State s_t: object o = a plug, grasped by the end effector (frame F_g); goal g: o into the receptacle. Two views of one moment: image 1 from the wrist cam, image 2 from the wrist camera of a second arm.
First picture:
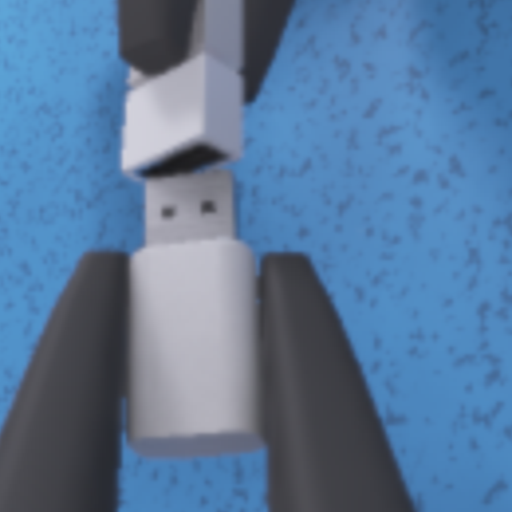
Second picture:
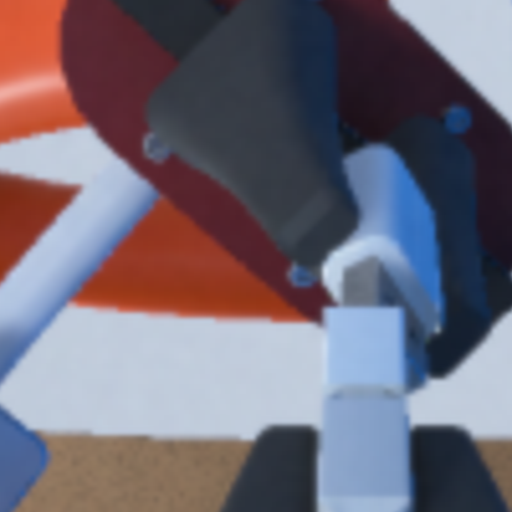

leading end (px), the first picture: (192, 181)
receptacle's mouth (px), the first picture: (180, 164)
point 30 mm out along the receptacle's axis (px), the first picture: (172, 374)
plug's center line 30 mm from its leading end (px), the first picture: (195, 389)
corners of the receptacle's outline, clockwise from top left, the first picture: (136, 172), (201, 142), (227, 156), (161, 185)
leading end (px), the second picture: (385, 356)
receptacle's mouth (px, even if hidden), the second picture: (364, 365)
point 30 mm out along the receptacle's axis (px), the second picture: (364, 221)
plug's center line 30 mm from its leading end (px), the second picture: (382, 225)
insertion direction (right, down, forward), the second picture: [0.00, 0.33, -0.94]
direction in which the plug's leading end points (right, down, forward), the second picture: [0.00, 0.28, -0.96]
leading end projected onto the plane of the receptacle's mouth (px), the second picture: (385, 365)
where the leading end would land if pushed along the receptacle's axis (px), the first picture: (192, 170)
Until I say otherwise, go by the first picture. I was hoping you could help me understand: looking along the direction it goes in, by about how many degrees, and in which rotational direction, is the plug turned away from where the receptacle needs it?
30° clockwise
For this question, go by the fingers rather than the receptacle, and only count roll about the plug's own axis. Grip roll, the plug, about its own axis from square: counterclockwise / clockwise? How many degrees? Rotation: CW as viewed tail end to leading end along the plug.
counterclockwise, 14°
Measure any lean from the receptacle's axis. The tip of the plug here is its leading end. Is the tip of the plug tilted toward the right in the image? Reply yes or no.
no
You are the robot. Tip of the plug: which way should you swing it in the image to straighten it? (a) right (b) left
a
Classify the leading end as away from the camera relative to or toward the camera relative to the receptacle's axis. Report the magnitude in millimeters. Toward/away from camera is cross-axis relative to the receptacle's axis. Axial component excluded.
away, 1.5 mm
